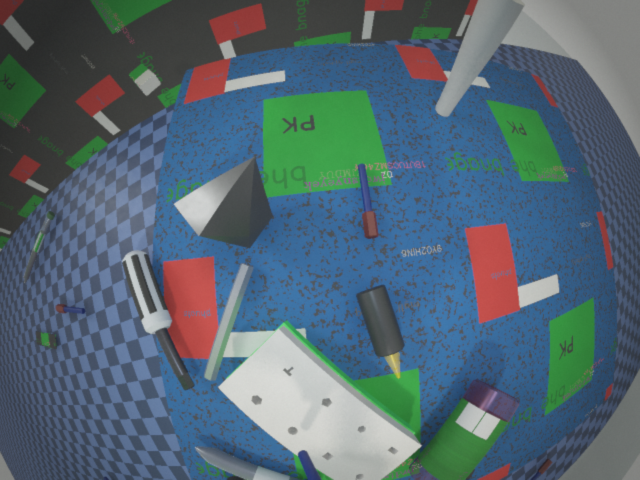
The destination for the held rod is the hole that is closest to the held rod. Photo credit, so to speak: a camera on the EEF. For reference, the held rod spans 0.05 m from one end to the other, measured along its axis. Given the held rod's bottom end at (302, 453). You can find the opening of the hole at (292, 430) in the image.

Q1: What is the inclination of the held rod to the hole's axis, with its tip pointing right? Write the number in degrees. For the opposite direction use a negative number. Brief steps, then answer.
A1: Tip at (302, 453)
20 mm back along its center line: (313, 477)
If it were straight, that would be at (298, 477)
The difference has a component of 14.4 px right
At about 2.41 px/mm, that's 14.4 / 2.41 = 6.0 mm
Its tail end leans asin(6.0 / 20) = 17° that way, so its tip points left
Answer: -17
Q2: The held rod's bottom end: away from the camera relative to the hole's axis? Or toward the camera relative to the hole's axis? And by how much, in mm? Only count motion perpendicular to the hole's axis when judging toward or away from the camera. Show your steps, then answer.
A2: Tip at (302, 453), hole at (292, 430)
Gap along the axis ≈ 12.4 mm
Pushed straight in, it lands at (304, 441)
Its miss has a component of 8.0 px away from the camera
Scale that way ≈ 1.46 px/mm
Offset = 8.0 / 1.46 = 5.5 mm
Answer: Away, 5.5 mm
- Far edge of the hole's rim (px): (292, 434)
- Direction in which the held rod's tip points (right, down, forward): [-0.29, 0.21, 0.93]
